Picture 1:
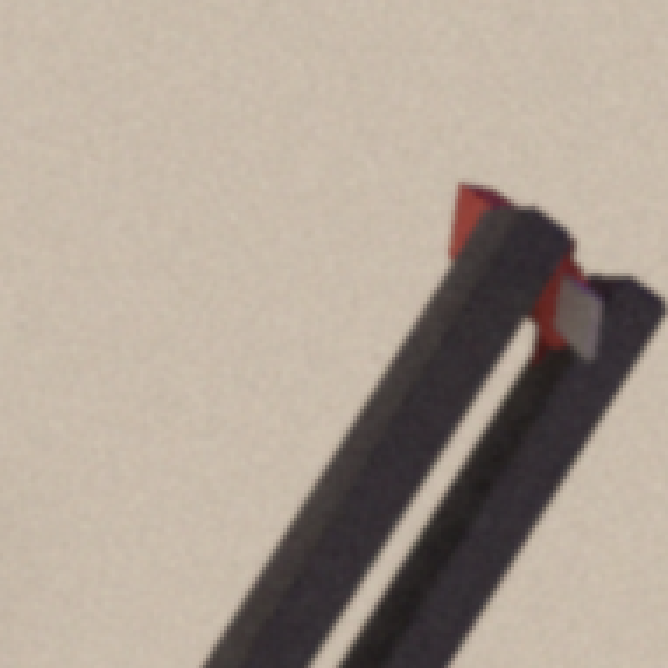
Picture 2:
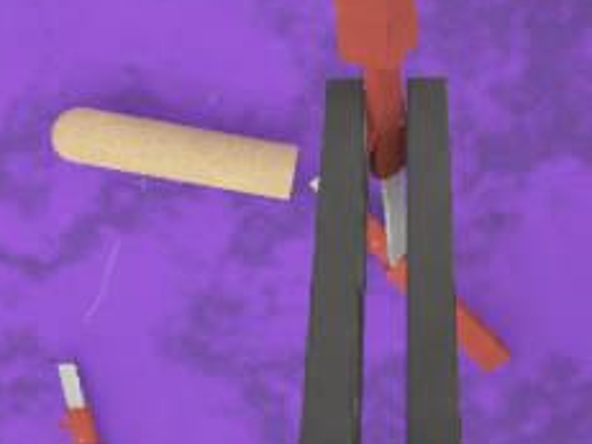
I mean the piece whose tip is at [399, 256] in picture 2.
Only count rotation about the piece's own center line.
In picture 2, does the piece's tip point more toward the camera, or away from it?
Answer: away
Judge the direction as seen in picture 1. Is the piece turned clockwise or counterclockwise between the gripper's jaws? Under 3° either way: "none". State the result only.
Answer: counterclockwise
